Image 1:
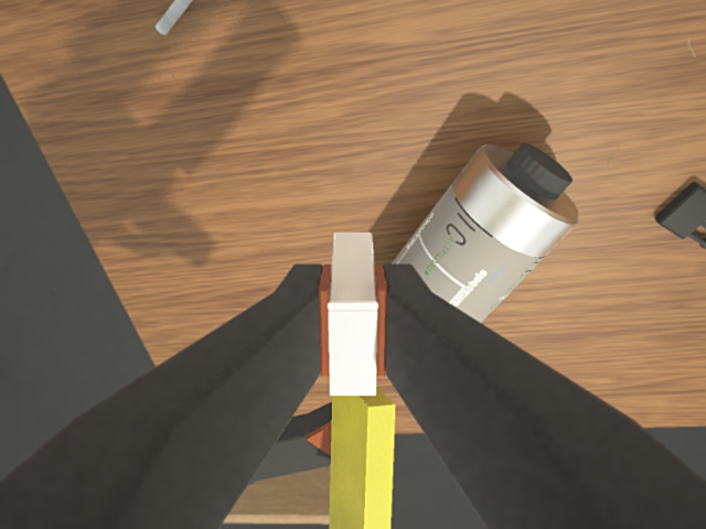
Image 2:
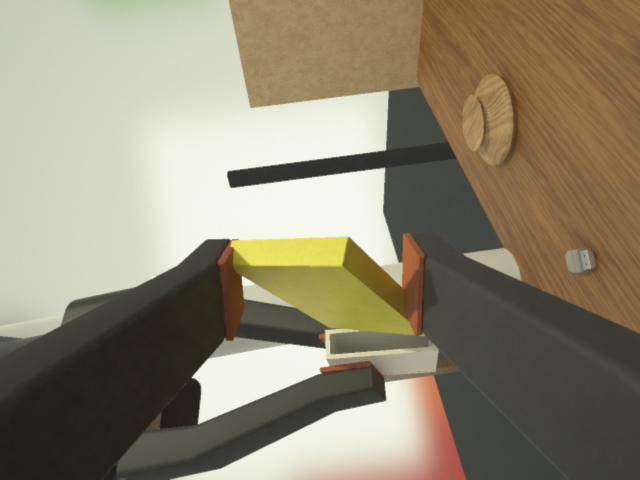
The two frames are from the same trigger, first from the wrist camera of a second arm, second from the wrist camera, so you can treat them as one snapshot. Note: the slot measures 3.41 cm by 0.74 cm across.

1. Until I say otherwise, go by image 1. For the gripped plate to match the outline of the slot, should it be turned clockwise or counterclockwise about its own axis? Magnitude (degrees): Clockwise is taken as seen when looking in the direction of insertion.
16 deg counterclockwise
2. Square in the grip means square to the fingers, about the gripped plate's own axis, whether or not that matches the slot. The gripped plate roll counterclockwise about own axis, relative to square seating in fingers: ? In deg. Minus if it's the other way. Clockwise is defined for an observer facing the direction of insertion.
-16
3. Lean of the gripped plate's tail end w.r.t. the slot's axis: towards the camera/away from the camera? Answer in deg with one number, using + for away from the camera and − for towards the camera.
-20
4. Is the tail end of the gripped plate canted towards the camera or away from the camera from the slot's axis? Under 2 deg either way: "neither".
Towards
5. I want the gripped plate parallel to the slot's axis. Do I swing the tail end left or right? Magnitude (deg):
1 deg right
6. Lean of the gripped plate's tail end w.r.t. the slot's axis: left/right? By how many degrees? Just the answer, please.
1 deg left
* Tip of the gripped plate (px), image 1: (360, 381)
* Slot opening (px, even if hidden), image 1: (352, 347)
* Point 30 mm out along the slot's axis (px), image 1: (352, 432)
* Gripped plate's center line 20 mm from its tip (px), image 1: (358, 451)
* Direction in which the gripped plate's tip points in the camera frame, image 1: [0.03, -0.99, -0.12]
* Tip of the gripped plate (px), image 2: (376, 321)
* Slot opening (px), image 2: (380, 339)
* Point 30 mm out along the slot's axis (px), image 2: (373, 303)
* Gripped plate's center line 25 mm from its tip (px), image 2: (340, 294)
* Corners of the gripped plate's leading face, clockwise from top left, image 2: (333, 307), (429, 313), (426, 336), (329, 327)
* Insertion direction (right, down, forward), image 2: [0.17, 0.52, 0.84]
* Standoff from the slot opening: 11.5 mm
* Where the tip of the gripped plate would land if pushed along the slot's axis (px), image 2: (379, 333)
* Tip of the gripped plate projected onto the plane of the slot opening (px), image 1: (361, 347)
